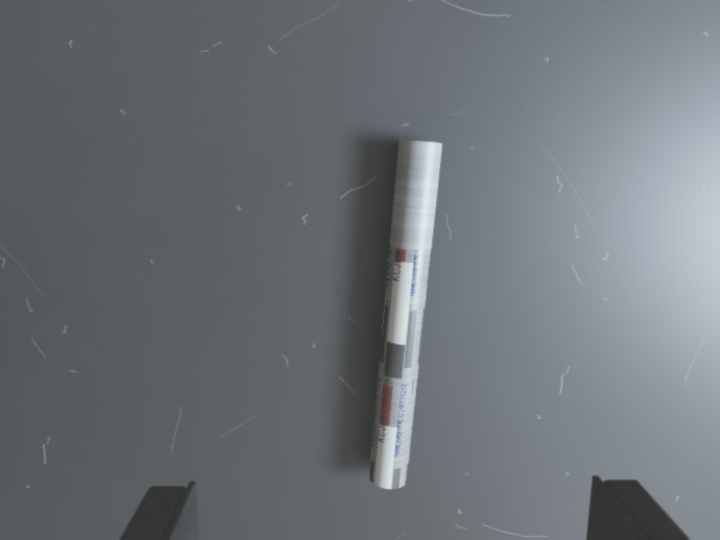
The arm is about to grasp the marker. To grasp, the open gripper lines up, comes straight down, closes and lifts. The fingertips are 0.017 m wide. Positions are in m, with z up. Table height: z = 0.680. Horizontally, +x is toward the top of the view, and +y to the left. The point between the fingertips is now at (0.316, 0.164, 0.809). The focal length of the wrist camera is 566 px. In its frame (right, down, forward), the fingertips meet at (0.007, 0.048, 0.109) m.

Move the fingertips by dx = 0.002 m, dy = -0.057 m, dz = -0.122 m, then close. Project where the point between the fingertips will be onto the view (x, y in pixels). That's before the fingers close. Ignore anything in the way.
(508, 320)

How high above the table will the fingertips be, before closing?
0.007 m

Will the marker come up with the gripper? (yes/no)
no

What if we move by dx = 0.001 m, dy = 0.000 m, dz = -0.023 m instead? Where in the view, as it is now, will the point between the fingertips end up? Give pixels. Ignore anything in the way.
(386, 451)
